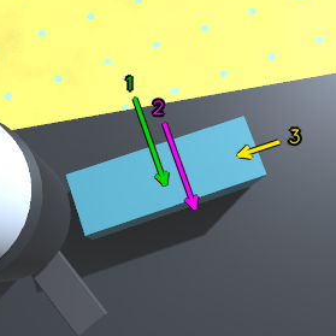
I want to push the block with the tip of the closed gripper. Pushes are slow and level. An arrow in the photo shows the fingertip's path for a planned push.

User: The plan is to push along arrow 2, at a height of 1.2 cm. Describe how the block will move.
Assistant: It slides, and turns clockwise by about 45° (seen from above).
